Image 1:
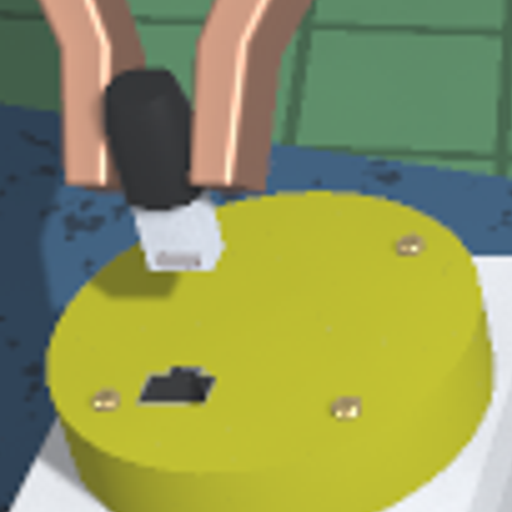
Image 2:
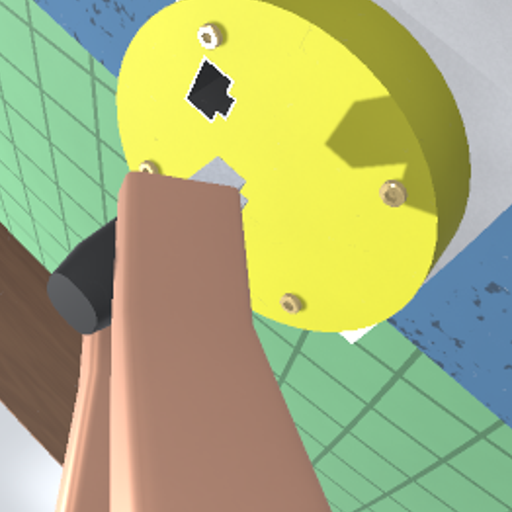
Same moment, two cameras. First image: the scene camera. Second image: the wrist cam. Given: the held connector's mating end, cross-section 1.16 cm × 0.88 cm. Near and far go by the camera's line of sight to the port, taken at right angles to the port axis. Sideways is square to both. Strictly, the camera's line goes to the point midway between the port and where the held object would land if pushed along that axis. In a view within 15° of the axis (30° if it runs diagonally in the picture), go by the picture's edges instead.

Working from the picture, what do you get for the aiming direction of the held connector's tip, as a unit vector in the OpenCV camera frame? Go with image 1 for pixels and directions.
[0.22, 0.73, 0.65]

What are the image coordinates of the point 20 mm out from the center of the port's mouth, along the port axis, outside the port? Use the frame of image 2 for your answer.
(138, 136)

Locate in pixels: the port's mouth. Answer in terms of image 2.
(208, 90)

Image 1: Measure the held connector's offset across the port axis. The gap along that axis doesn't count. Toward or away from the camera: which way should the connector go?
Toward the camera

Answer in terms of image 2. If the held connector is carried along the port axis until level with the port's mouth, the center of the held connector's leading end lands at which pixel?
(270, 146)

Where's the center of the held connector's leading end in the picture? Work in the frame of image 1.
(187, 259)

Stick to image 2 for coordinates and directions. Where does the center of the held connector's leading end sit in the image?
(221, 186)

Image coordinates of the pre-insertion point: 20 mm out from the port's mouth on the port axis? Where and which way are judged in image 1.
(150, 298)

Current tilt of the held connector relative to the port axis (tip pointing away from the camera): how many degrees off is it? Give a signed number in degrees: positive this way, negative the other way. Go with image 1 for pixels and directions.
0

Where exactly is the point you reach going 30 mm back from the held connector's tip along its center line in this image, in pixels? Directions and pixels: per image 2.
(99, 282)

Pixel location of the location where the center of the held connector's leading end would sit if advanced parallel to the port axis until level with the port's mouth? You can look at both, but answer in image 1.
(206, 328)

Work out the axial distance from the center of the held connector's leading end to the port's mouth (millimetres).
15.3 mm

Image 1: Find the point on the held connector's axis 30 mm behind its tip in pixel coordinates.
(147, 115)

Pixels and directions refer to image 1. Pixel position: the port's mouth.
(176, 389)
